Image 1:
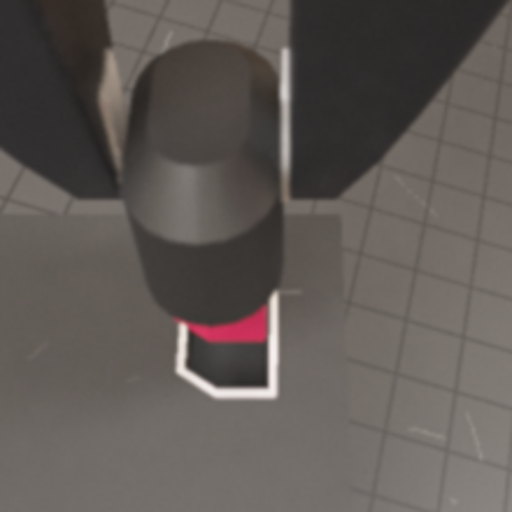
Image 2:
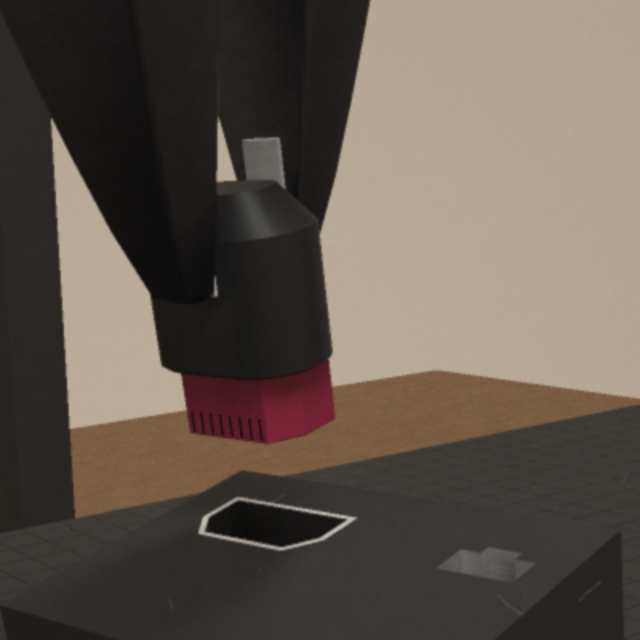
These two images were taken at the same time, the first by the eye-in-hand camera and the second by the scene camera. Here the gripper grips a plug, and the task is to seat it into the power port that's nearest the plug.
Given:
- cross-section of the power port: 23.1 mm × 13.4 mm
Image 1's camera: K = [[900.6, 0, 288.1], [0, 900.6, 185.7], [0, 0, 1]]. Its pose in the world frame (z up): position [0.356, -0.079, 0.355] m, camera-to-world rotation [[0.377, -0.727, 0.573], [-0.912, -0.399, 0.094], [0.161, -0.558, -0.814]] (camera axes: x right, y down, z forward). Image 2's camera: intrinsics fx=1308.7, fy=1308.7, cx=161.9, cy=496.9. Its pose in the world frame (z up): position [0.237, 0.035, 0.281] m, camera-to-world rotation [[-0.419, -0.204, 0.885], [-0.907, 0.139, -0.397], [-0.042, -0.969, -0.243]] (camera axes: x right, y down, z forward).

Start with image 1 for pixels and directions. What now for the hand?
It's lined up and straight, so push it straight in.
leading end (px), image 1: (221, 268)
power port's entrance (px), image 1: (228, 321)
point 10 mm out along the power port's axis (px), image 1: (225, 292)
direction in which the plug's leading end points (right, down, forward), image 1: [0.00, 0.57, 0.82]
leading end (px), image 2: (253, 425)
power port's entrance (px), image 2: (267, 524)
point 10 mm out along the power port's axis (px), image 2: (259, 467)
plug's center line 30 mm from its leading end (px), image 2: (228, 239)
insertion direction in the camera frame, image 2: [0.15, 0.92, 0.35]
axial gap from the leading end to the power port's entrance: 17.2 mm
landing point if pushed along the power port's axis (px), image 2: (267, 524)
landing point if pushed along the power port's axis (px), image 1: (228, 321)

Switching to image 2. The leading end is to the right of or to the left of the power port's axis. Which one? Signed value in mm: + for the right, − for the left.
-0.1
